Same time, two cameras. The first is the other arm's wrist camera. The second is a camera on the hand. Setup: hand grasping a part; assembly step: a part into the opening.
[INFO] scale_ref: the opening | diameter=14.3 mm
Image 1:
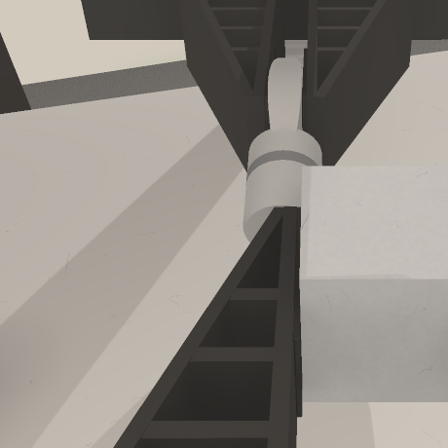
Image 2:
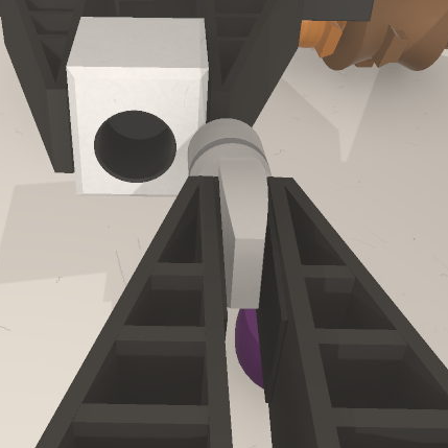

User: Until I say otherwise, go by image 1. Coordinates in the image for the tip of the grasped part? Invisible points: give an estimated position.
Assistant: [282, 231]

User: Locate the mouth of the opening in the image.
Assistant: [379, 234]

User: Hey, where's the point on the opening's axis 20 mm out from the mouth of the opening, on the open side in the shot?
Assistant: [372, 166]

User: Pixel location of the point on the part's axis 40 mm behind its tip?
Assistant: [287, 87]

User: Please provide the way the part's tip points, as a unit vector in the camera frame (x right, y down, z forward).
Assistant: [0.00, 0.80, -0.60]

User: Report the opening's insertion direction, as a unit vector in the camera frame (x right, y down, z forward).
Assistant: [0.00, 0.71, -0.71]

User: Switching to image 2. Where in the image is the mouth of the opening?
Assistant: [135, 147]

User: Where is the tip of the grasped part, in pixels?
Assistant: [224, 153]

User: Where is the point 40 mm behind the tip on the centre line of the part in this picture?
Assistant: [245, 265]

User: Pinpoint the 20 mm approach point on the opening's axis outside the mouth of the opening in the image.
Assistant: [129, 209]

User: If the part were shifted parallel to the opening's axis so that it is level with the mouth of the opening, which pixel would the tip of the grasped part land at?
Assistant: [224, 150]

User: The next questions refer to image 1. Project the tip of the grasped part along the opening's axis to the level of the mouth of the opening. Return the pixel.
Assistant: [282, 235]

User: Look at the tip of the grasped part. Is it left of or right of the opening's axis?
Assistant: Left

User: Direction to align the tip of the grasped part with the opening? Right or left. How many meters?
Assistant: Right, 0.0165 m

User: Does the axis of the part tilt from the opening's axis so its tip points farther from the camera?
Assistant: Yes

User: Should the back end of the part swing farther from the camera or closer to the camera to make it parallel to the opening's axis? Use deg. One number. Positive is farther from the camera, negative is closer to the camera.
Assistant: 8

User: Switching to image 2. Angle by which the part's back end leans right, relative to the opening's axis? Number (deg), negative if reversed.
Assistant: 1
